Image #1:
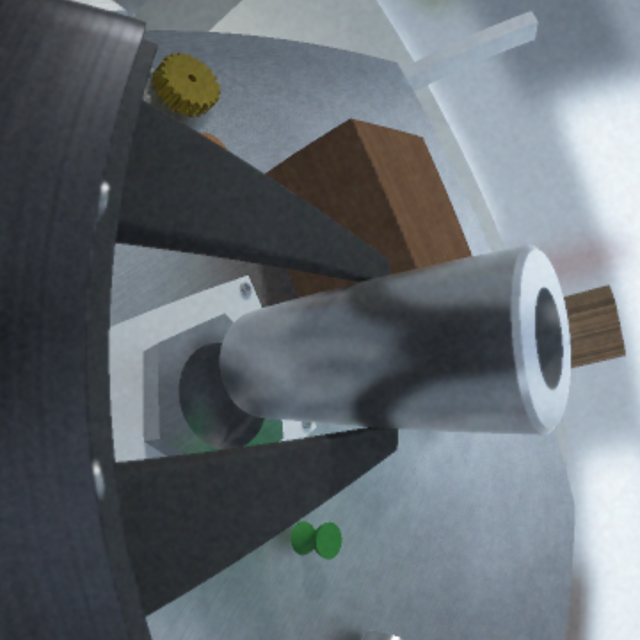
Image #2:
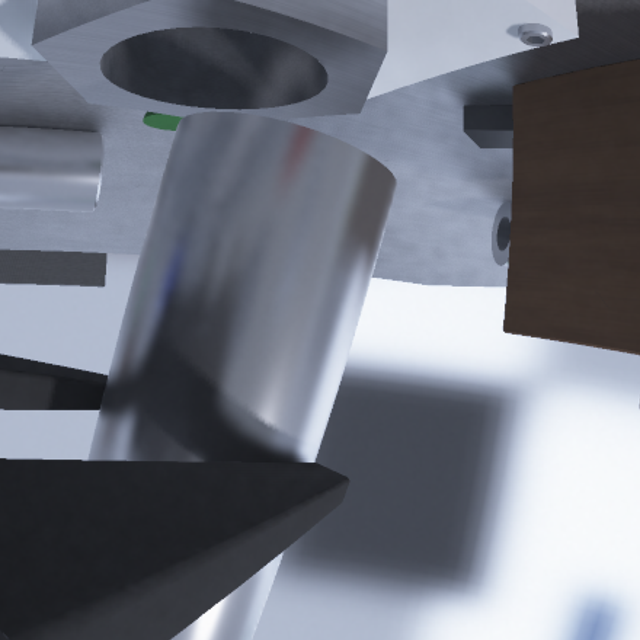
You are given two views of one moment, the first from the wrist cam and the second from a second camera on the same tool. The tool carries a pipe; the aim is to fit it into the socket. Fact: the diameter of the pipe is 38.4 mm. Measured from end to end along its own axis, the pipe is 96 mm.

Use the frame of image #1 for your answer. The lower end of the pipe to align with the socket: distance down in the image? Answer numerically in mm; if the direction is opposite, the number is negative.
6.8

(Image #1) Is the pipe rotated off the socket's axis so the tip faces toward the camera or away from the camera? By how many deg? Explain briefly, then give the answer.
If it were straight, the pipe would be seen about 43° from end-on
It's seen about 34° from end-on
Its back end leans 43 - 34 = 9° toward the camera, so its tip points away from the camera
Answer: 9° away

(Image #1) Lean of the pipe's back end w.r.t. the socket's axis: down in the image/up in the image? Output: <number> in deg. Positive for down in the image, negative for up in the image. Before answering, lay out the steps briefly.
Tip at [267, 363]
50 mm back along its center line: [375, 353]
If it were straight, that would be at [386, 326]
The difference has a component of 23.3 px down in the image
At about 3.7 px/mm, that's 23.3 / 3.7 = 6.3 mm
Its back end leans asin(6.3 / 50) = 7° that way, so its tip points up in the image
Answer: 7

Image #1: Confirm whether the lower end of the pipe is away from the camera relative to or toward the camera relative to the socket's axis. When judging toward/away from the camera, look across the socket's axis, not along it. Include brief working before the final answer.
Image #1: tip at [267, 363], socket at [225, 395]
Image #2: tip at [287, 156], socket at [213, 74]
Let g be the gap along the axis, d the offset away from image #1's camera, and s the offset downward in image #1
s ≈ -6.8 mm
In image #1 it looks 17.2 mm out along the axis: 0.59 g + 0.81 d + 0.03 s = 17.2
In image #2 it looks 13.1 mm out along the axis: 0.93 g + 0.21 d + 0.3 s = 13.1
Solving: g = 13.7 mm, d = 11.5 mm
Answer: away
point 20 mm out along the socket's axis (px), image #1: [260, 386]
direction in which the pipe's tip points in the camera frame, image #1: [-0.76, 0.06, 0.65]
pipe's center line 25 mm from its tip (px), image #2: [247, 293]
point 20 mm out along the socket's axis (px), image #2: [205, 183]
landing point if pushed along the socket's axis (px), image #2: [291, 84]
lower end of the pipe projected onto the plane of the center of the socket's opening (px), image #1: [244, 370]
